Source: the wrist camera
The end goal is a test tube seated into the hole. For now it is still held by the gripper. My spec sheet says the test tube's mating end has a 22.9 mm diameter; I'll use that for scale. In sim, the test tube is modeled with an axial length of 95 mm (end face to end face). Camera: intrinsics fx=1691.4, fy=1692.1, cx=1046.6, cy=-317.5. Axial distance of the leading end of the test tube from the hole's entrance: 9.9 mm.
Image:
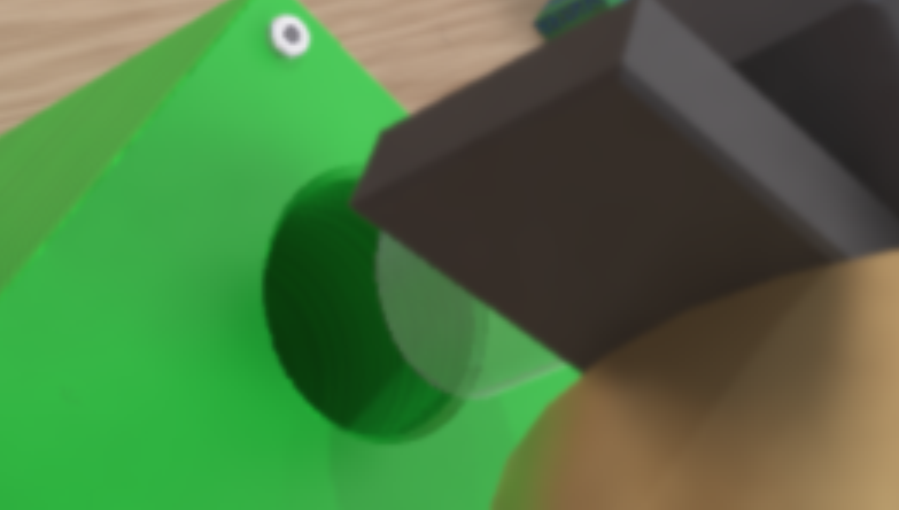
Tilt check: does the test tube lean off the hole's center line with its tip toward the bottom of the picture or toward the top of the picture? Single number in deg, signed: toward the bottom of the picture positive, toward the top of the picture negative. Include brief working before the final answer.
Tip at (458, 284)
10 mm back along its center line: (533, 252)
If it were straight, that would be at (529, 249)
The difference has a component of 4.2 px toward the bottom of the picture
At about 10.17 px/mm, that's 4.2 / 10.17 = 0.4 mm
Its tail end leans asin(0.4 / 10) = 2° that way, so its tip points toward the top of the picture
=> -2
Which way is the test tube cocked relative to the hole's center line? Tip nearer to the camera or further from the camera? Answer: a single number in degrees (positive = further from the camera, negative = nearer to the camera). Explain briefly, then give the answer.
If it were straight, the test tube would be seen about 46° from end-on
It's seen about 48° from end-on
Its tail end leans 48 - 46 = 2° further from the camera, so its tip points nearer to the camera
=> -2
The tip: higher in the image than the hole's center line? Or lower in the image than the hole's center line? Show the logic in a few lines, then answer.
Tip at (458, 284), hole at (382, 298)
Gap along the axis ≈ 9.9 mm
Pushed straight in, it lands at (389, 317)
Its miss has a component of 20.2 px toward the bottom of the picture
Scale that way ≈ 9.8 px/mm
Offset = 20.2 / 9.8 = 2.1 mm
=> lower
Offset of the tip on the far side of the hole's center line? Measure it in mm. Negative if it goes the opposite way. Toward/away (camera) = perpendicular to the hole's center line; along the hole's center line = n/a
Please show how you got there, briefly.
Tip at (458, 284), hole at (382, 298)
Gap along the axis ≈ 9.9 mm
Pushed straight in, it lands at (389, 317)
Its miss has a component of 0.5 px nearer to the camera
Scale that way ≈ 7.74 px/mm
Offset = 0.5 / 7.74 = 0.1 mm
=> -0.1
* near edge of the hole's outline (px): (282, 347)
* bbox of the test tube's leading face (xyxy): [379, 185, 529, 389]
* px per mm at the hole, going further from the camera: 7.7
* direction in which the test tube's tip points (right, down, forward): [-0.86, 0.42, 0.30]
